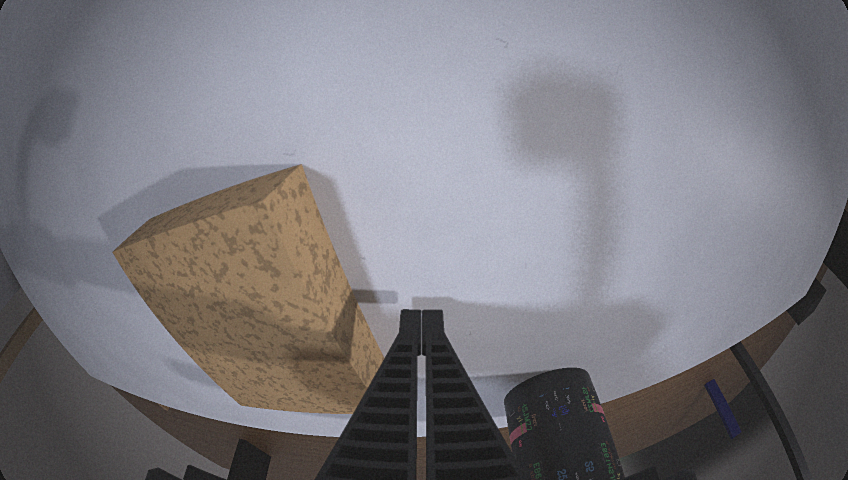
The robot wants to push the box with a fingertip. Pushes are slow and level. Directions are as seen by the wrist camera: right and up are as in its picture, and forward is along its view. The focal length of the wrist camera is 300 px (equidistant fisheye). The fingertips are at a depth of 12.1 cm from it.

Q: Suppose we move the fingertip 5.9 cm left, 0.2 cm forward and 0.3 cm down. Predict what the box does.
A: It slides along with almost no turn.
